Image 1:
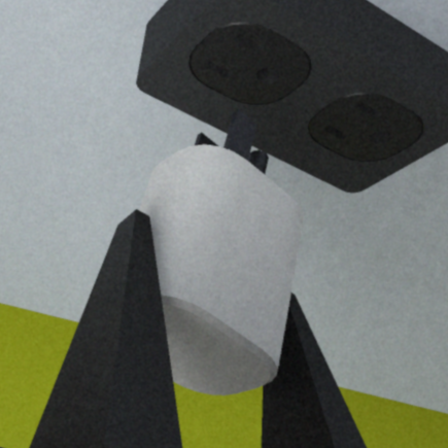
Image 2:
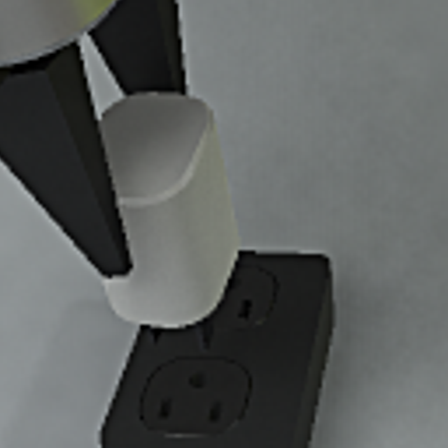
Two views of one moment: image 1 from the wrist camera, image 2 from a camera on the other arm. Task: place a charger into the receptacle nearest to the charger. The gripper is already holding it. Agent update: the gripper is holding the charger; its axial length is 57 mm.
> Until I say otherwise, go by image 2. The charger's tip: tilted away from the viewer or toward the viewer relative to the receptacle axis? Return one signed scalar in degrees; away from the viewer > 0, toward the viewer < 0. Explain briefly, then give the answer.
Tip at (188,322)
50 mm back along its center line: (149,169)
If it were straight, that would be at (164,144)
The difference has a component of 19.3 px toward the viewer
At about 2.42 px/mm, that's 19.3 / 2.42 = 8.0 mm
Its rear end leans asin(8.0 / 50) = 9° that way, so its tip points away from the viewer
Final answer: 9
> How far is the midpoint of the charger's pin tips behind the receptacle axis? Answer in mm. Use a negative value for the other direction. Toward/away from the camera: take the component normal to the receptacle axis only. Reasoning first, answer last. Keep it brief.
Image 2: tip at (188,322), receptacle at (195,395)
Image 1: tip at (242,141), receptacle at (249,66)
Let g be the gap along the axis, d the offset away from image 2's camera, and s the offset to the right in image 2
s ≈ 0.9 mm
In image 2 it looks 17.4 mm out along the axis: 0.74 g + 0.67 d = 17.4
In image 1 it looks -0.4 mm across the axis (right is positive): 0.96 d - 0.29 s = -0.4
Solving: g = 23.6 mm, d = -0.1 mm
Final answer: -0.1
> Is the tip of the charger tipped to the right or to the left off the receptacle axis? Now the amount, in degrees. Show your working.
Tip at (188,322)
50 mm back along its center line: (149,169)
If it were straight, that would be at (164,144)
The difference has a component of 18.3 px to the left
At about 4.62 px/mm, that's 18.3 / 4.62 = 4.0 mm
Its rear end leans asin(4.0 / 50) = 5° that way, so its tip points to the right
Final answer: 5° right
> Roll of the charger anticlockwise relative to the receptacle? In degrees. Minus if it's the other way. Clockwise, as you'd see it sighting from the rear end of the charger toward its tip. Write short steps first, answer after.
Across its tip, its midline runs from (161,318) to (216,326)
Matched to the receptacle, that would run from (160,321) to (217,323)
So it's rolled about 7° clockwise
Final answer: -7
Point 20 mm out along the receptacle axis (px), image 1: (244,128)
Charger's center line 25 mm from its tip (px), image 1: (221,221)
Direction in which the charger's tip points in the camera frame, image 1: [0.24, -0.74, 0.63]
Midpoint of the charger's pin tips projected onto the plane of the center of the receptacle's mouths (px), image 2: (199,395)
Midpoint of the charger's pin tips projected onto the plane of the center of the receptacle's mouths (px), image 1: (247,68)
